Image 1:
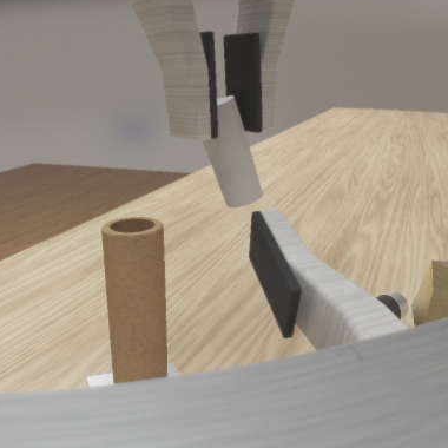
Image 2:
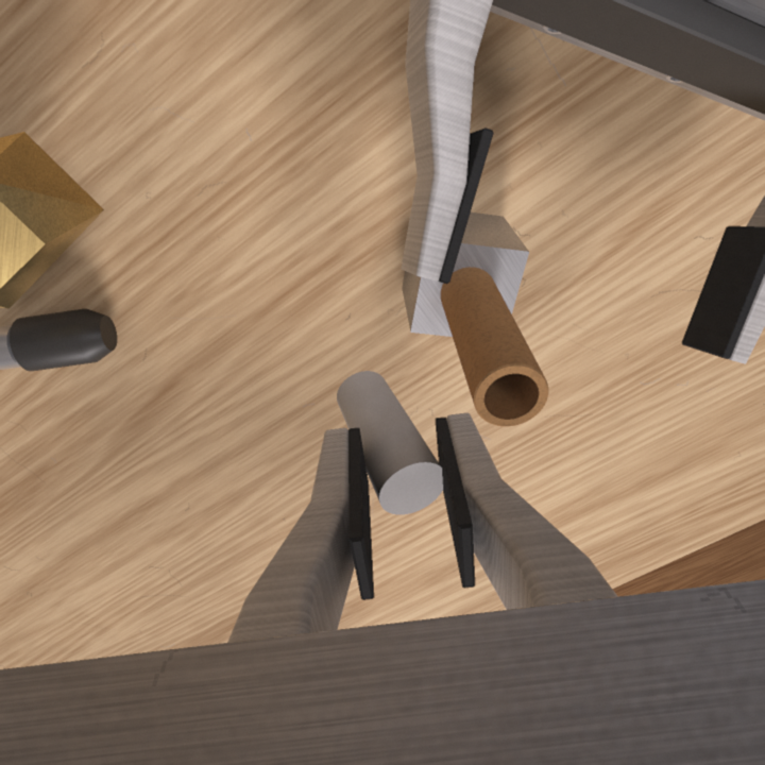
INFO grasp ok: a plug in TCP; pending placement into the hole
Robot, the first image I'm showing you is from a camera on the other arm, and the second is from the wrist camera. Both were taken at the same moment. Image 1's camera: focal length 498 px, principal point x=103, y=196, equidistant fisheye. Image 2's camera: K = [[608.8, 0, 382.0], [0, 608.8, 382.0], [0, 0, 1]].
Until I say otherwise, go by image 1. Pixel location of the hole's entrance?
x=132, y=225
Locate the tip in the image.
x=244, y=198
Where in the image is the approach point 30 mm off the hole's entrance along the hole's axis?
x=125, y=123
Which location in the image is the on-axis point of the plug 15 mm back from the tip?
x=229, y=154
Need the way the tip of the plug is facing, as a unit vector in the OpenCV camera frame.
[0.37, 0.90, 0.23]
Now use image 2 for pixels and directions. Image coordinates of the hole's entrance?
x=511, y=397
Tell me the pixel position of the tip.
x=361, y=392
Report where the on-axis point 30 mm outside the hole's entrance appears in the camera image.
x=546, y=479
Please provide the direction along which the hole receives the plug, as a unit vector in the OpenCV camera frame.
[-0.05, -0.53, 0.84]
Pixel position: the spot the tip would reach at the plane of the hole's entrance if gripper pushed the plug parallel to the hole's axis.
x=361, y=384
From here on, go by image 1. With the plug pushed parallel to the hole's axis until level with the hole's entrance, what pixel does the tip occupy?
x=244, y=210
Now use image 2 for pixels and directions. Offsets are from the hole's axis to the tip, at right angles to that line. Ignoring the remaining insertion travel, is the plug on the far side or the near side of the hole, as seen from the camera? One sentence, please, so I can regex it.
It is on the near side.
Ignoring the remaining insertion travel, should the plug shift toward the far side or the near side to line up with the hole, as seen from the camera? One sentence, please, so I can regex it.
It should shift toward the far side.
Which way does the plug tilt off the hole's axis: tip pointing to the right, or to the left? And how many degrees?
15° left
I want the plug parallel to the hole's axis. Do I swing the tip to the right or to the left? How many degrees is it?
15° right
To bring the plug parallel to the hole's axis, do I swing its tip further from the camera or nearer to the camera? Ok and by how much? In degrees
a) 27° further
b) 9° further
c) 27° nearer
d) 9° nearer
b
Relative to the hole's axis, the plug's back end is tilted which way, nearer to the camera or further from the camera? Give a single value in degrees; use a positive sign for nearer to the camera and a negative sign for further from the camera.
-9
